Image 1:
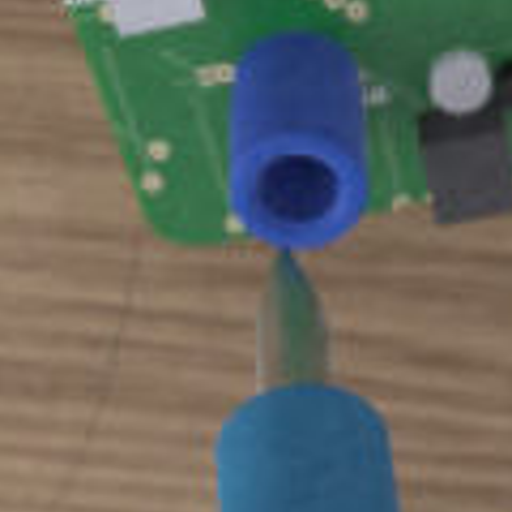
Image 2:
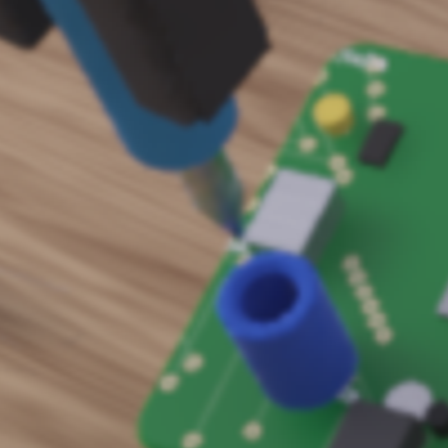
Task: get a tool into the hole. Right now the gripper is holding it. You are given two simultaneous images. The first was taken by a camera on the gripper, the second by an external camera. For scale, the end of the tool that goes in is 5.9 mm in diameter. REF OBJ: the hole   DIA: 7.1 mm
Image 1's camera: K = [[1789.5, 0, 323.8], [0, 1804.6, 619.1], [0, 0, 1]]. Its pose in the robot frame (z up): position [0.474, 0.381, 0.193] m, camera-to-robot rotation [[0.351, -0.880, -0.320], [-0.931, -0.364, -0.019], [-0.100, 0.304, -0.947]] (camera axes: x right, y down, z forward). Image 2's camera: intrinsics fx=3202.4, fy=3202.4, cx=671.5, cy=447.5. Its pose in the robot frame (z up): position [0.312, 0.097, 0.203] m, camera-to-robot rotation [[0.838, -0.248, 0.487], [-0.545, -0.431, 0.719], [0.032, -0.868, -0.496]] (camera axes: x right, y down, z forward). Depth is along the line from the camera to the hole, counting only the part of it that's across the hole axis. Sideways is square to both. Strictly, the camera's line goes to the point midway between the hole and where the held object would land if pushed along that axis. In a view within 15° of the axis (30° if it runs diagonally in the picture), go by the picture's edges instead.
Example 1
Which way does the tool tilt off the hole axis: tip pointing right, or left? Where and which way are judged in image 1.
Left

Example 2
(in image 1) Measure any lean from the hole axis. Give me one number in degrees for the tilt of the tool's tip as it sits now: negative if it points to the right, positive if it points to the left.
+3°

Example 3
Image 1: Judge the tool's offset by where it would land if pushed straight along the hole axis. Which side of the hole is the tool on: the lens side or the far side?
the lens side
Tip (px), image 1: (283, 249)
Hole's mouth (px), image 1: (298, 195)
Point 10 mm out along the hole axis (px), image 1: (300, 268)
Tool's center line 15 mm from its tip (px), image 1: (295, 371)
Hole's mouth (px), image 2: (267, 293)
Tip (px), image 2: (240, 237)
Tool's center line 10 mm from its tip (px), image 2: (215, 189)
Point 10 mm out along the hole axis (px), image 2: (240, 244)
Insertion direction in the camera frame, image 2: [0.20, 0.50, 0.84]
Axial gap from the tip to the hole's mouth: 8.9 mm
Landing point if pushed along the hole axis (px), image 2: (264, 281)
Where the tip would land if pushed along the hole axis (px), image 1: (282, 183)

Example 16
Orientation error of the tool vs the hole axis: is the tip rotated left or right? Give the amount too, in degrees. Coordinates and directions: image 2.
1 degree left
